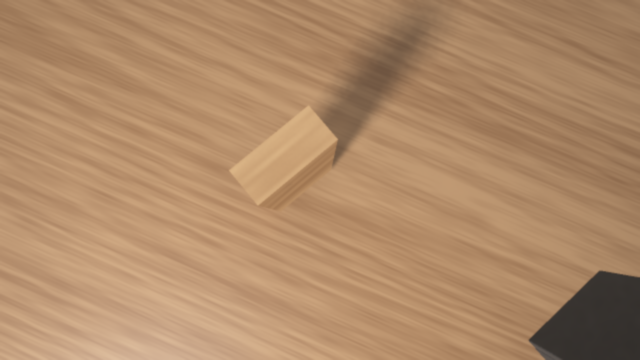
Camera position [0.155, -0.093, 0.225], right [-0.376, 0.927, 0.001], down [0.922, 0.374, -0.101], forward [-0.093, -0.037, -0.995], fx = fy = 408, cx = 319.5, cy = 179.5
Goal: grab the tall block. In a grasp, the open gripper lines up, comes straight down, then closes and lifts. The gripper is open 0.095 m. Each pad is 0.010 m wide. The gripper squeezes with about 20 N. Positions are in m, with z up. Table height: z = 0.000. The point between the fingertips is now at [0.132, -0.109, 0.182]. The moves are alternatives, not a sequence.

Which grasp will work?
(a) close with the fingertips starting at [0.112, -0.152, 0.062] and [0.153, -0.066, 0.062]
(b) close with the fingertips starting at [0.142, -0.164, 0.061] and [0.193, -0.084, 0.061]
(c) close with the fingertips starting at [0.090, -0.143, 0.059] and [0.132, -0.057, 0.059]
(a)

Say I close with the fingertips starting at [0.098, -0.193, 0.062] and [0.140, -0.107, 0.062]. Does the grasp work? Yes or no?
No

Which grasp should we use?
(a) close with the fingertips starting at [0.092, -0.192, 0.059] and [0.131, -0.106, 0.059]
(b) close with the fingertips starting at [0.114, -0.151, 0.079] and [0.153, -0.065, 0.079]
(b)

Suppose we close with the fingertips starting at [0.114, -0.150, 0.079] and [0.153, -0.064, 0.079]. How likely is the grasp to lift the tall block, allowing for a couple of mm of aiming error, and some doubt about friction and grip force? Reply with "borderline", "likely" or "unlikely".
likely
